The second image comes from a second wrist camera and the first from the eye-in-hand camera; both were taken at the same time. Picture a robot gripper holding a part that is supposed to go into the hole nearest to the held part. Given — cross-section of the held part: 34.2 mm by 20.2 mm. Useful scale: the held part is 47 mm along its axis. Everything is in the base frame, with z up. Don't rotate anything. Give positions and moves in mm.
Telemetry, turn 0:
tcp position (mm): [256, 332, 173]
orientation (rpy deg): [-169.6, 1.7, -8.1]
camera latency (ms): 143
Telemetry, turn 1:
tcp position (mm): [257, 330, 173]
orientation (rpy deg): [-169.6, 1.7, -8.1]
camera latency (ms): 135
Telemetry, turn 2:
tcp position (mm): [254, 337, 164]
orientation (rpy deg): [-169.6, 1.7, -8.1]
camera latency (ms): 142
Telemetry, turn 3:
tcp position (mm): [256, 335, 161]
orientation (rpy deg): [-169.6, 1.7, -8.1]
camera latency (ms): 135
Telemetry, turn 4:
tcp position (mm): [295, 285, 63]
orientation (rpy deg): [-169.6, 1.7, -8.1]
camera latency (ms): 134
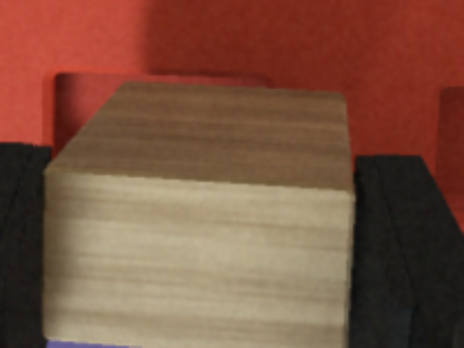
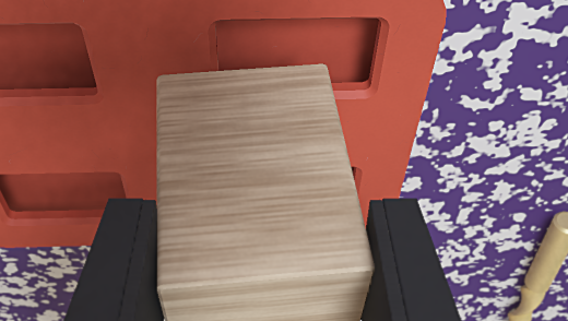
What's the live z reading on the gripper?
63 mm

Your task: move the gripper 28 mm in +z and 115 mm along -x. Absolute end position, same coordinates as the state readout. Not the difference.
[180, 285, 91]

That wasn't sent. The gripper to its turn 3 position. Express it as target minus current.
[-39, 50, 98]
